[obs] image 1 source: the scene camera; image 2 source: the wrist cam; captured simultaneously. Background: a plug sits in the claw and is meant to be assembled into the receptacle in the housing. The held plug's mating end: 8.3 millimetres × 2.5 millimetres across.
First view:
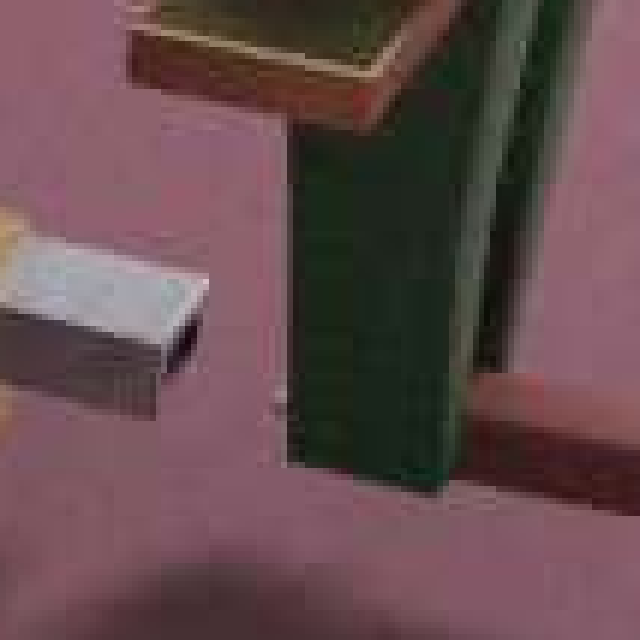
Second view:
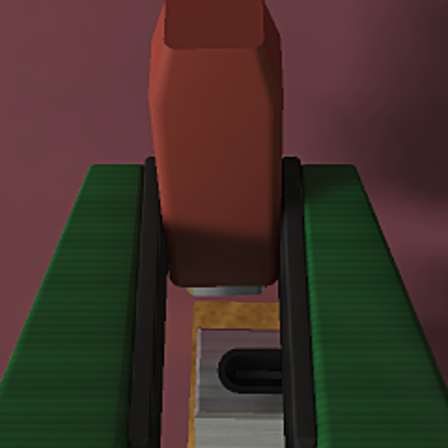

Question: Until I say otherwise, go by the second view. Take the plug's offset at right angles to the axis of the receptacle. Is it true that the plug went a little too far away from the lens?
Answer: Yes
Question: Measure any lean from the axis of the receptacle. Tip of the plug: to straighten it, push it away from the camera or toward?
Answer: Toward
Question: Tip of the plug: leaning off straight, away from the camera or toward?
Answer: Away
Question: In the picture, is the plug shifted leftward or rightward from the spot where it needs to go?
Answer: It's shifted leftward.
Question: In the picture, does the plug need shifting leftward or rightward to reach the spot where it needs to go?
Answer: It needs shifting rightward.
